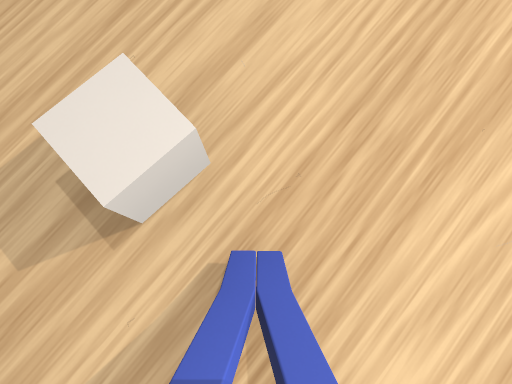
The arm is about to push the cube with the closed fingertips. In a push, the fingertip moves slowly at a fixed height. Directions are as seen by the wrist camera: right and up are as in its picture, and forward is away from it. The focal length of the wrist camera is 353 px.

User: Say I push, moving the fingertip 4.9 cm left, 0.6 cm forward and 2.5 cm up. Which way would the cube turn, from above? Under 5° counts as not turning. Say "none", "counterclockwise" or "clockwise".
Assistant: clockwise

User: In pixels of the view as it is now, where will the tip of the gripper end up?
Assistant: (119, 189)

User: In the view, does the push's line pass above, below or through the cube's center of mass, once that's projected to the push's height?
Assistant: Below it

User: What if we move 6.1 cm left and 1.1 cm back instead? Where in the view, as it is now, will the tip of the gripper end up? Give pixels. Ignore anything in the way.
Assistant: (62, 267)

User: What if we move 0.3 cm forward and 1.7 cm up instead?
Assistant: (256, 210)
